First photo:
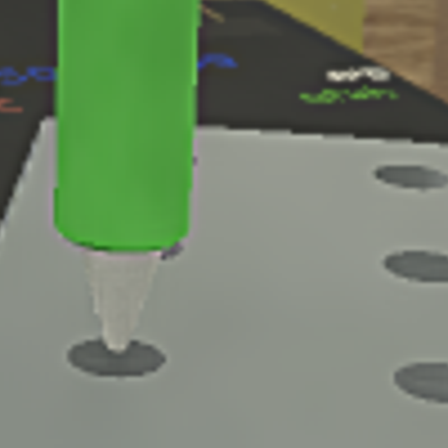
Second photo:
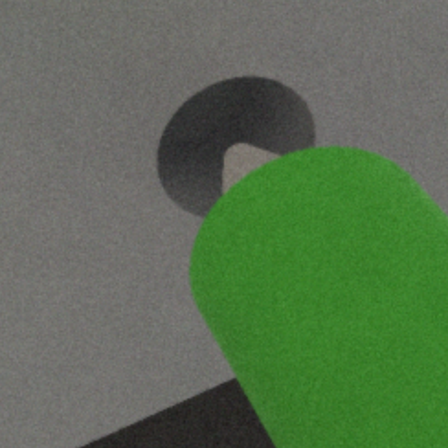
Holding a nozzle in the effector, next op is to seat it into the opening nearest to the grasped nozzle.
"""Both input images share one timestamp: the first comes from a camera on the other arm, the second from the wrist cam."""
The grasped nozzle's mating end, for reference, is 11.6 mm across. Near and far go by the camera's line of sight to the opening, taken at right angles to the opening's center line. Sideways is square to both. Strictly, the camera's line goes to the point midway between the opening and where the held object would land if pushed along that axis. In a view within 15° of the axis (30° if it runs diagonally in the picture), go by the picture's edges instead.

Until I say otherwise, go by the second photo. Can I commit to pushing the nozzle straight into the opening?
Yes. It's lined up and straight, so slide it straight in.
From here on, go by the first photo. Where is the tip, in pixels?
[117, 347]
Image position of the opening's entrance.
[116, 357]
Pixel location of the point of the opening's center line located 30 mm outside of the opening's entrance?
[123, 130]
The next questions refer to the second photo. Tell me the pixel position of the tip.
[238, 156]
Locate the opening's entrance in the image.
[235, 149]
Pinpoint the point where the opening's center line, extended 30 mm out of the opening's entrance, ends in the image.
[386, 346]
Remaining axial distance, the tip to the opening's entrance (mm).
1.3 mm
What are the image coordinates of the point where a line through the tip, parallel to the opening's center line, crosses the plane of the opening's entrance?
[233, 150]
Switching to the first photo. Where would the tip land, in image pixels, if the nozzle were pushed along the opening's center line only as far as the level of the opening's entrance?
[116, 357]
